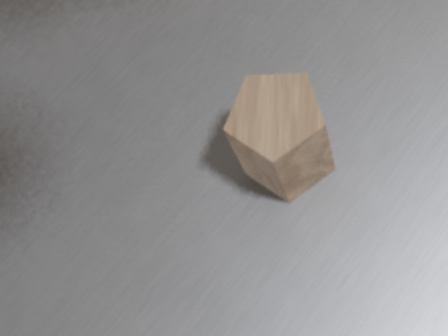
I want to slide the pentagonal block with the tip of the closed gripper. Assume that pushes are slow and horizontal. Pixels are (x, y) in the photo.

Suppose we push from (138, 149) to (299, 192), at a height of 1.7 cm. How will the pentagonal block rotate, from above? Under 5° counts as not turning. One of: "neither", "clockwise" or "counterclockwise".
counterclockwise
